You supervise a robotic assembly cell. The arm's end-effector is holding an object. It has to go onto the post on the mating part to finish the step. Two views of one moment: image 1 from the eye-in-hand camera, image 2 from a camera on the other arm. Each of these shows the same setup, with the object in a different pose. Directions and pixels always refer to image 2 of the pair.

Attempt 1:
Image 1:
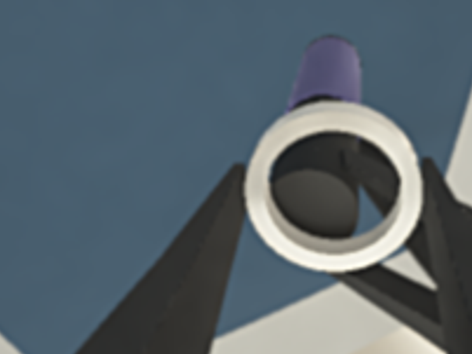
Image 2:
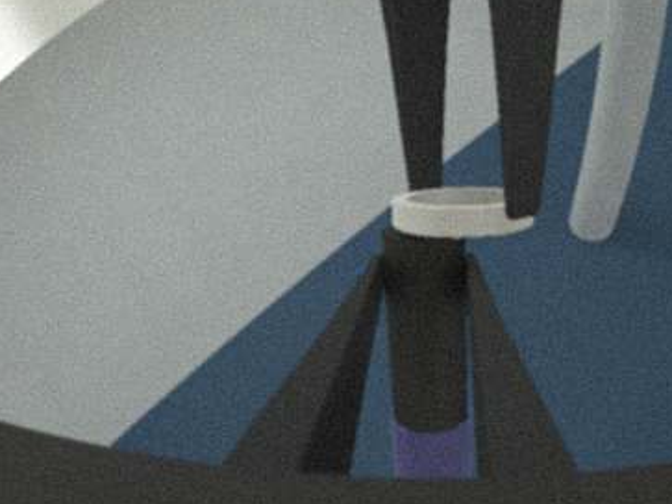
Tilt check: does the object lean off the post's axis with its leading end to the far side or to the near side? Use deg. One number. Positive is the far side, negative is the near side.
0.0
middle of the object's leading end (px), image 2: [463, 222]

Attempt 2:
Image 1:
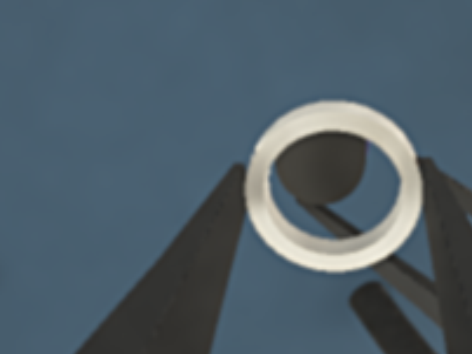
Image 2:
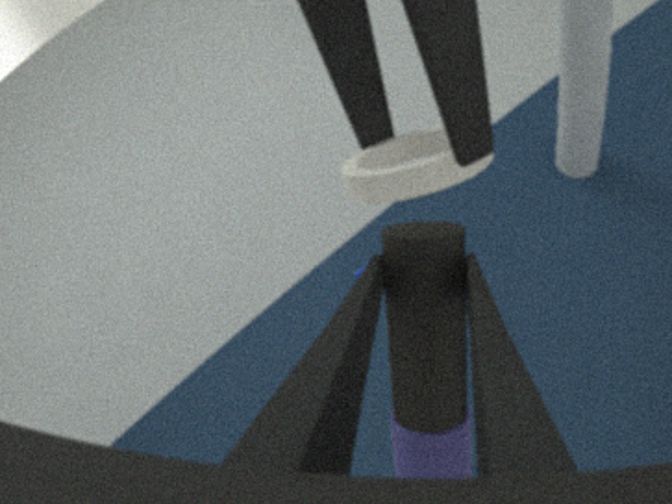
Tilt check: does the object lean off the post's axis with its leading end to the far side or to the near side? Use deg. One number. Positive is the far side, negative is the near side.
+10.7
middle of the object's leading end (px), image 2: [420, 172]

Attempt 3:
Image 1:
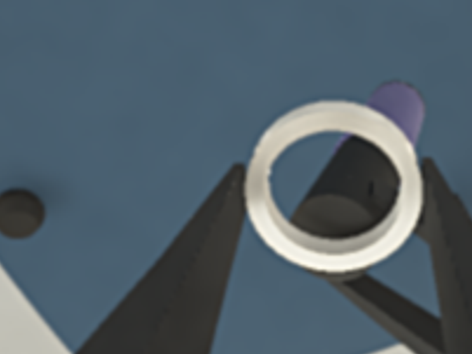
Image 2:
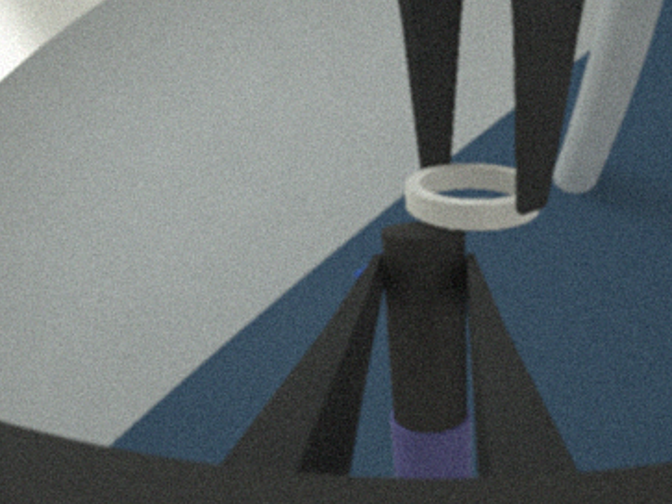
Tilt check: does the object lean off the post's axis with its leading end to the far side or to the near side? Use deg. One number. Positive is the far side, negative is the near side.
+10.9
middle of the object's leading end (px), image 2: [472, 204]

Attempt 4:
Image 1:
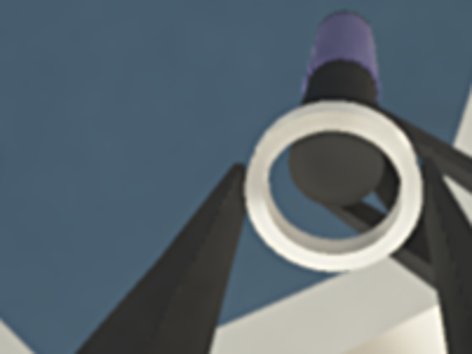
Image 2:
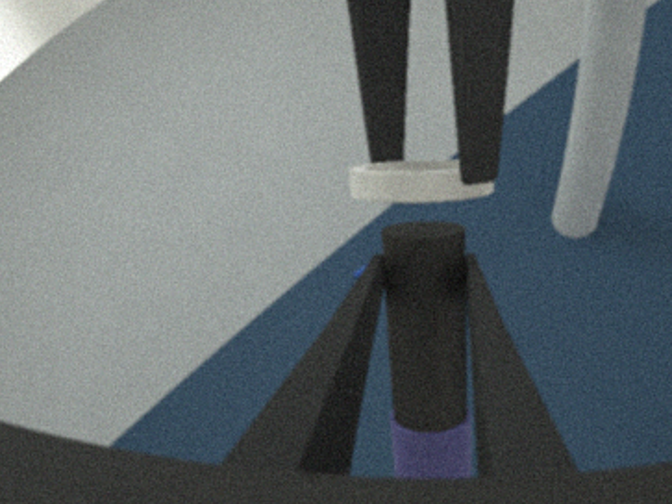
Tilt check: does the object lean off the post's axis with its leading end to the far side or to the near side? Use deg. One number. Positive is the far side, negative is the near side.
0.0
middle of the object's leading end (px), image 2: [422, 191]

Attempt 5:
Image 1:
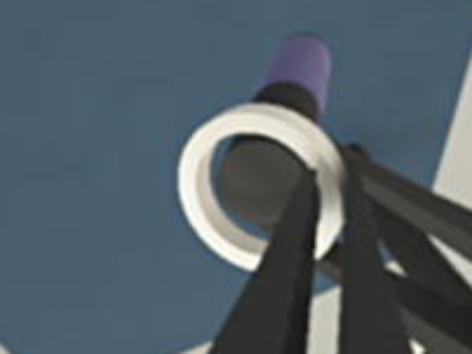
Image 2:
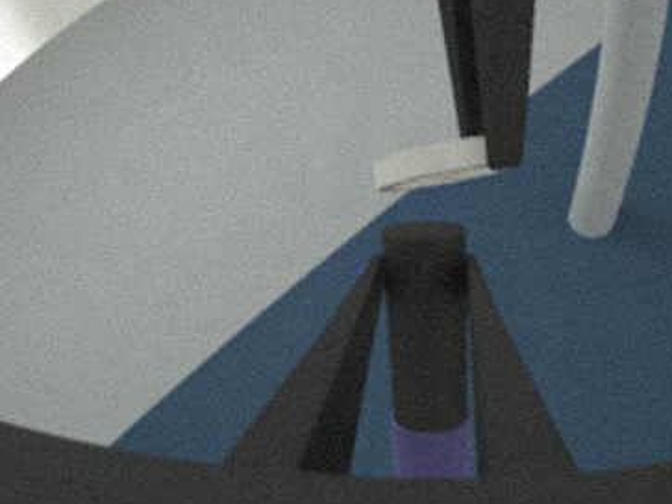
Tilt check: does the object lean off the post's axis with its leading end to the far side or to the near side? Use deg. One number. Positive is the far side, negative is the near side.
-11.4
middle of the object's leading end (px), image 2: [448, 178]
